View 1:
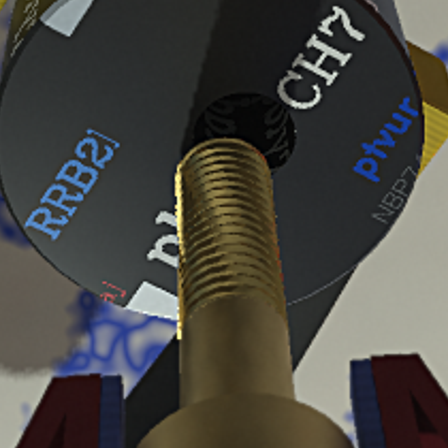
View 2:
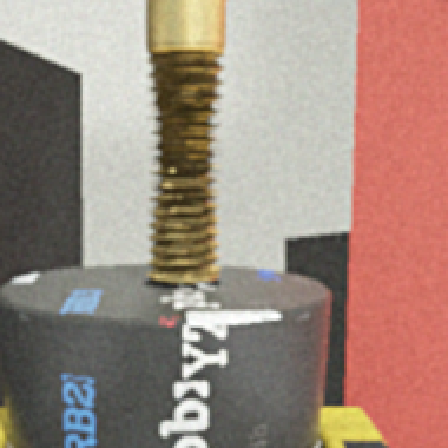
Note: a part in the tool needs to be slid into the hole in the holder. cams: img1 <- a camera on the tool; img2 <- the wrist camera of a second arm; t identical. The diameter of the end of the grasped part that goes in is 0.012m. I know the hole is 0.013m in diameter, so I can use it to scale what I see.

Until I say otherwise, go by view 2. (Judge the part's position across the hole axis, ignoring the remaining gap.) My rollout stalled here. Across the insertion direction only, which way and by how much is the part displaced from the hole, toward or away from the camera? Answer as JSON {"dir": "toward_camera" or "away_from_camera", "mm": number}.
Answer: {"dir": "toward_camera", "mm": 5.1}
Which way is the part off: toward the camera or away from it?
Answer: Toward the camera, 5.1 mm.
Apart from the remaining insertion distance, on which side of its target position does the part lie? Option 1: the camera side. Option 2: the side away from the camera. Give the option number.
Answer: 1
